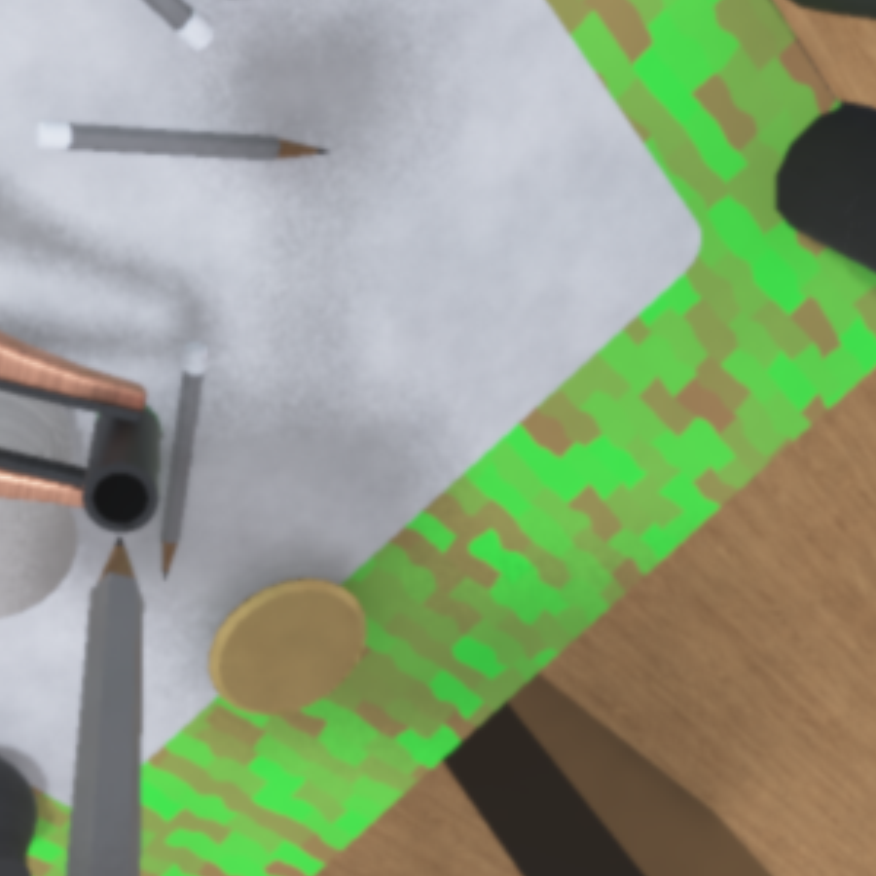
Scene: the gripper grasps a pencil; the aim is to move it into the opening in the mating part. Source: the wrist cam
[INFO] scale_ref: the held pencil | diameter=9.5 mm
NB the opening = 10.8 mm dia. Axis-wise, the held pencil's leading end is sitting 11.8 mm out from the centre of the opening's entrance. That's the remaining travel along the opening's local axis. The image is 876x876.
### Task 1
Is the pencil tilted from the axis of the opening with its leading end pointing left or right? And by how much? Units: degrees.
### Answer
1.2 deg left
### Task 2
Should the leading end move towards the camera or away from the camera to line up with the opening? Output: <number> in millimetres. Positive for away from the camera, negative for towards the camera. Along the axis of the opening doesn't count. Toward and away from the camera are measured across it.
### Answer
-2.9
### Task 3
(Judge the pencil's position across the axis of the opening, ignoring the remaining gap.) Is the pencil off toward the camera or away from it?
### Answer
away
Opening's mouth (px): (120,498)
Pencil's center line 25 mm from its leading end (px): (116,603)
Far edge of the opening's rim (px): (117,523)
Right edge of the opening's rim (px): (148,501)
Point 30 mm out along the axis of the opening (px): (112,569)
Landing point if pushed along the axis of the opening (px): (122,512)
